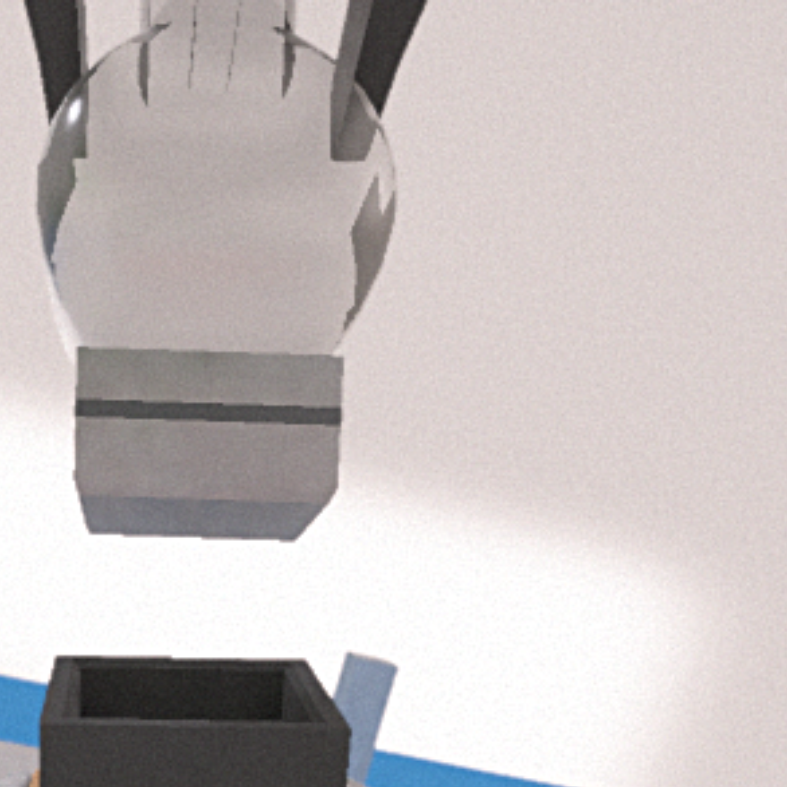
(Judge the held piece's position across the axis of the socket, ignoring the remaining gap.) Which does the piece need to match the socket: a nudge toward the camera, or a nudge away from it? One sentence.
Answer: It needs a nudge away from the camera.
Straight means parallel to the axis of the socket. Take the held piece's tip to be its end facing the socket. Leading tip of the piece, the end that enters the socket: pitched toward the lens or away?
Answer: Toward the lens
